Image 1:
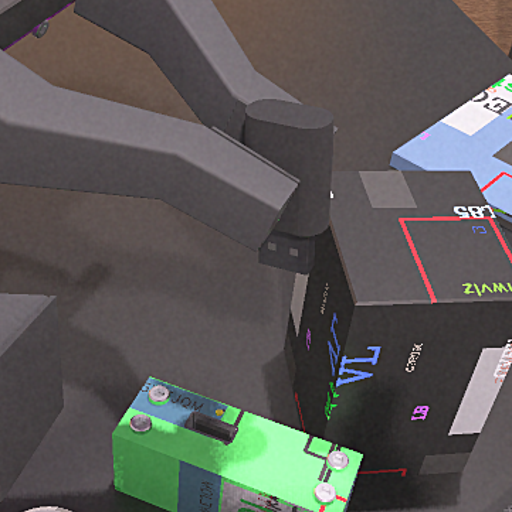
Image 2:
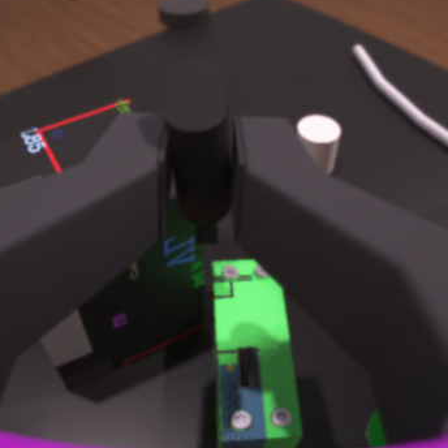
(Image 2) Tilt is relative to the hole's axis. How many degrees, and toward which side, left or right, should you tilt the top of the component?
2 degrees, right

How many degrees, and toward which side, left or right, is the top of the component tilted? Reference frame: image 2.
2 degrees, left

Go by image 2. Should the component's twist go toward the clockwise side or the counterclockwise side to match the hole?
counterclockwise

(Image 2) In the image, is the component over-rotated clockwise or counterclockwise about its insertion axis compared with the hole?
clockwise

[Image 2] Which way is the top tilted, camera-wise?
Toward the camera.

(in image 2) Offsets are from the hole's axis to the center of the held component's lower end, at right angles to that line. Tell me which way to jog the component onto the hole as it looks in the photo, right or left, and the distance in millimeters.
Right, 12.8 millimeters

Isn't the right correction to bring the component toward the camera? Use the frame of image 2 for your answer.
Yes
